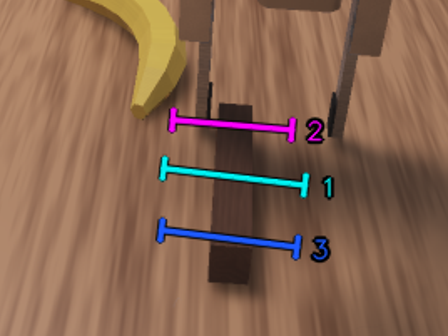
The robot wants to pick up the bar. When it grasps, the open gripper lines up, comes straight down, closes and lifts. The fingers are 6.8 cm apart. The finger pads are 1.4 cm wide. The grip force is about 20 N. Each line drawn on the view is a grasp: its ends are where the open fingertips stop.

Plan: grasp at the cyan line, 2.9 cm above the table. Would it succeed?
No
